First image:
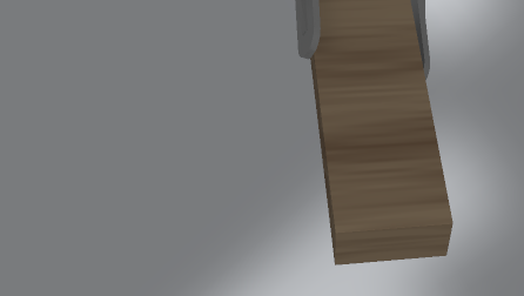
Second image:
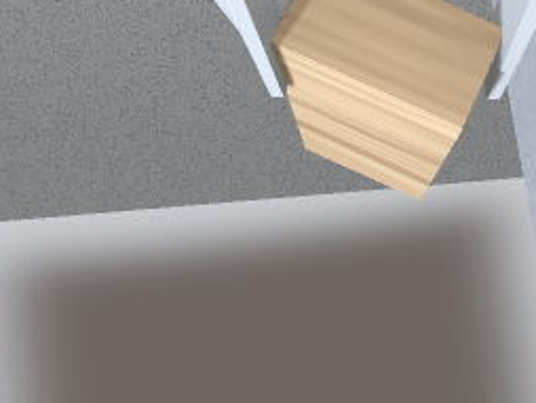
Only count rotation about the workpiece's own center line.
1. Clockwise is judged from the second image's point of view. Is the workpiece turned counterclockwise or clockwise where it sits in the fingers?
clockwise

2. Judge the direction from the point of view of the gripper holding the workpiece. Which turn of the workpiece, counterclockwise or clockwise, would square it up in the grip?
counterclockwise

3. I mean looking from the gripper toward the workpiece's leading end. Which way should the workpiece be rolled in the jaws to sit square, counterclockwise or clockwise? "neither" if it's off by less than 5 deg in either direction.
counterclockwise

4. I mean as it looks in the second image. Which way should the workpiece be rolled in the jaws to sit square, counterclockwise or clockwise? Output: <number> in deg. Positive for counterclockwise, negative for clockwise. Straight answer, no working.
24
